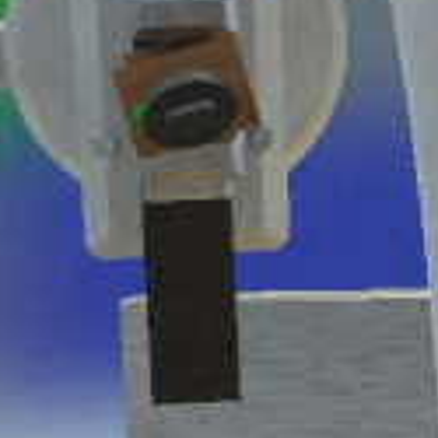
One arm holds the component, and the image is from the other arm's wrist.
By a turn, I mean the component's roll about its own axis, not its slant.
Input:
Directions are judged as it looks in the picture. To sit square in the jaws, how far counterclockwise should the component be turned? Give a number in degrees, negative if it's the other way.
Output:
-14
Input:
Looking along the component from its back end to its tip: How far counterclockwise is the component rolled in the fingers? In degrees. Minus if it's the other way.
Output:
-14
